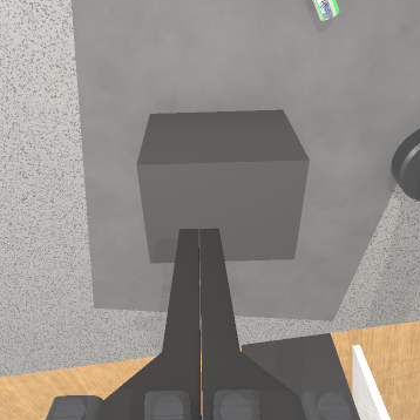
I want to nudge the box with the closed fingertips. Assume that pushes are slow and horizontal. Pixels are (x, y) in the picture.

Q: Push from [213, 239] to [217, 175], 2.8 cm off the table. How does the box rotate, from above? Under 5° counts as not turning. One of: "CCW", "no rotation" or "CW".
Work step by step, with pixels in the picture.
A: In the picture, it goes mostly up.
The center of mass is at [219, 183]. Projected to the push's height, it's at [218, 173].
The push's line passes through the center of mass.
Pushing up, through the center of mass, slides it with almost no turn.
Answer: no rotation
